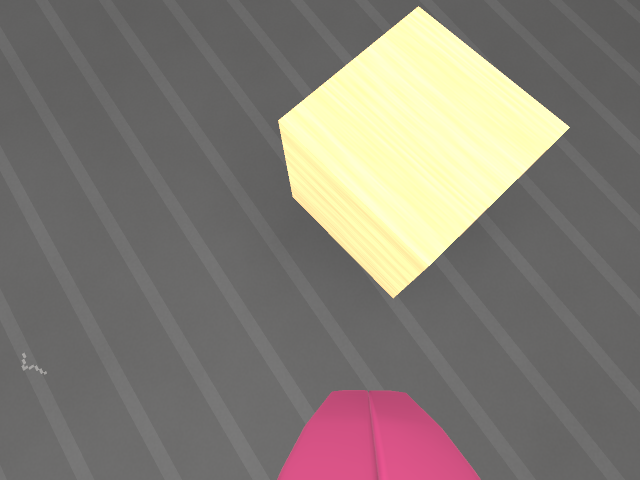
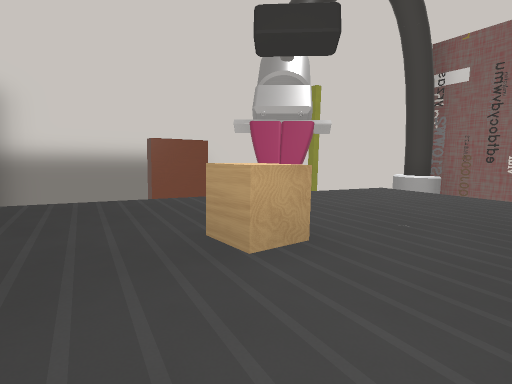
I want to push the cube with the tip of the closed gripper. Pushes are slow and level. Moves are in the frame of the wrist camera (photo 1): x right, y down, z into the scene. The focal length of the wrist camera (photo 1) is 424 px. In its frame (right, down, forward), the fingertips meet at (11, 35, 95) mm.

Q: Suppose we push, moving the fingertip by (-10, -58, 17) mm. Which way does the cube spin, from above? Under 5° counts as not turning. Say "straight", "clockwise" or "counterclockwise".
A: clockwise

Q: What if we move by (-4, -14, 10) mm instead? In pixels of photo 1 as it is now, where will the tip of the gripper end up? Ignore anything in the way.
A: (345, 325)

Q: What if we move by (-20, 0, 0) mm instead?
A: (280, 395)
